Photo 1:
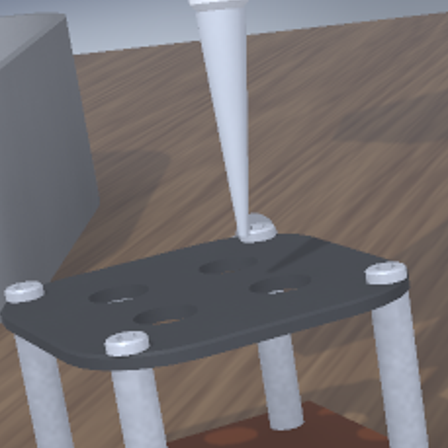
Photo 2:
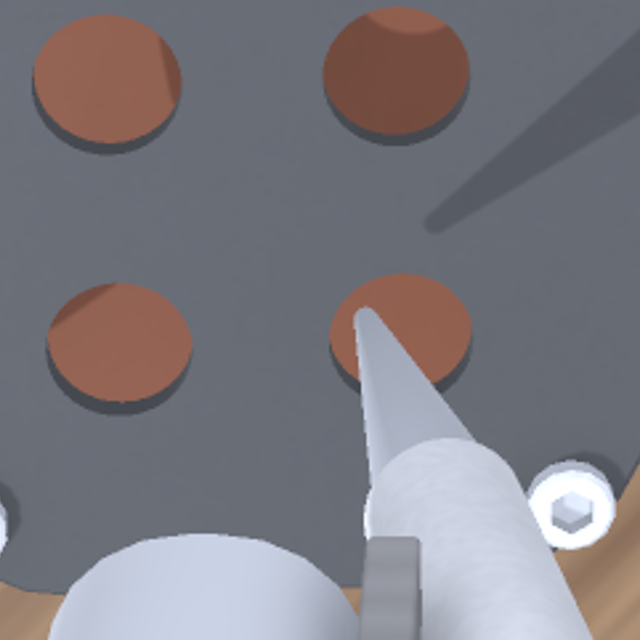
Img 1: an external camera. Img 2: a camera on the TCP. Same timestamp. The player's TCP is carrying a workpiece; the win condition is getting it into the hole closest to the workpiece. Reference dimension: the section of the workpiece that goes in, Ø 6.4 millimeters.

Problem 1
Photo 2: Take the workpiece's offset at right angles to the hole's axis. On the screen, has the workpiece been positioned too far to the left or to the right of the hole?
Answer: It has been positioned too far to the left.
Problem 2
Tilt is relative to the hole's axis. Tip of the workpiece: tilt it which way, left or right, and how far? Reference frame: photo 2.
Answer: 6.2° to the right
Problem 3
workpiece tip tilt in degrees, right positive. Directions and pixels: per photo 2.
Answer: -6.2
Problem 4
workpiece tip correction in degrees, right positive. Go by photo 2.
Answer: 6.2
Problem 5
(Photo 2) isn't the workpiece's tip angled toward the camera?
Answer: no
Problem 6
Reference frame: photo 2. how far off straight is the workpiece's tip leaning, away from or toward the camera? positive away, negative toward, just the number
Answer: +5.7°
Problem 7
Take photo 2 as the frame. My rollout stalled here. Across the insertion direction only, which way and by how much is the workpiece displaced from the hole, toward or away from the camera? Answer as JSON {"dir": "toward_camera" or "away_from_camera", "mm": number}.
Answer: {"dir": "toward_camera", "mm": 4}
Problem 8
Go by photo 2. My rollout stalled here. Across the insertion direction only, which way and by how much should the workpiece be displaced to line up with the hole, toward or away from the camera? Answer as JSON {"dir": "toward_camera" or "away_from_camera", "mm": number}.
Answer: {"dir": "away_from_camera", "mm": 4}
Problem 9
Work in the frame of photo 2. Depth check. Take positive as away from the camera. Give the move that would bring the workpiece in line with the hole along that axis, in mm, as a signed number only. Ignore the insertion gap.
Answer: +4
